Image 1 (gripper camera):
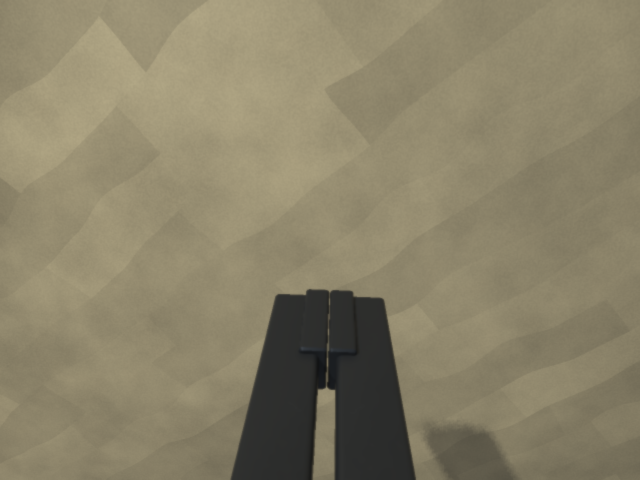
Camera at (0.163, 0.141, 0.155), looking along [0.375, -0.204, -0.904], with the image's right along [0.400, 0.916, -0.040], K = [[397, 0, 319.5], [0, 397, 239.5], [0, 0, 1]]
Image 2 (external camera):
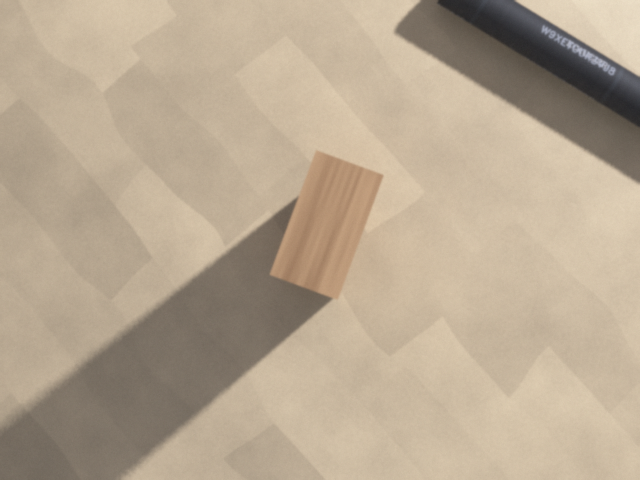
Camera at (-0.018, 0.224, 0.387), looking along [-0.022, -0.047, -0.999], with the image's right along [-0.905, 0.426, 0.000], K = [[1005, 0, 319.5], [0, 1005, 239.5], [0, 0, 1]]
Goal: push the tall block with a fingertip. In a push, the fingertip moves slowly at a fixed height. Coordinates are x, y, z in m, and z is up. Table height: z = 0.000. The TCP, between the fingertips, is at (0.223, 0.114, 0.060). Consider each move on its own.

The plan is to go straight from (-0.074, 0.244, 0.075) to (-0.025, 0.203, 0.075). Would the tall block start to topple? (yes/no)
yes

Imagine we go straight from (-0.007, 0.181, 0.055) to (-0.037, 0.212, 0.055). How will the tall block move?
It starts to tip over.
